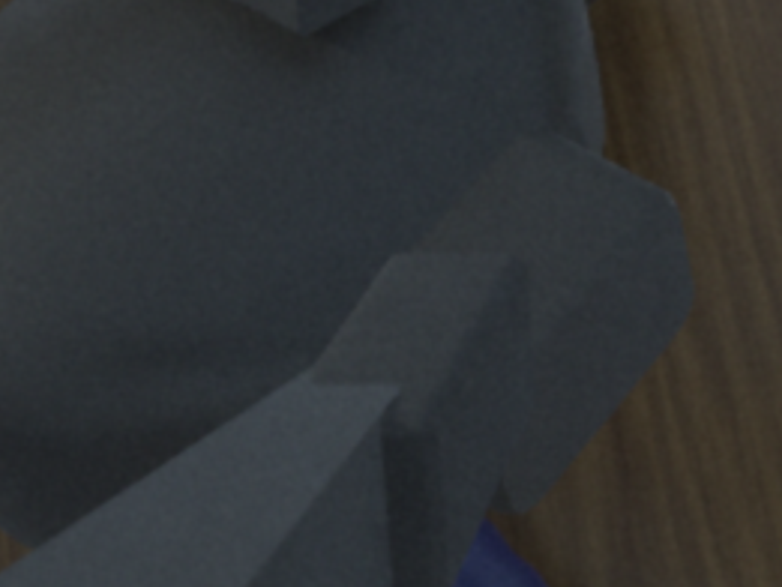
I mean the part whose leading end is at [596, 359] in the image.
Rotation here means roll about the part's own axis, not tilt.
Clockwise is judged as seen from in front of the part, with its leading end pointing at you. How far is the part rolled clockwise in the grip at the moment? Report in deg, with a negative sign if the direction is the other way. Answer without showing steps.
-21
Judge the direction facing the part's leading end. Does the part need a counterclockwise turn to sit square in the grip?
No
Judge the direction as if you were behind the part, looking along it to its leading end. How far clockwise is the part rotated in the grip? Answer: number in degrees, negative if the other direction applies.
21
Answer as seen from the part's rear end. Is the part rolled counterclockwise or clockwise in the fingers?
Clockwise
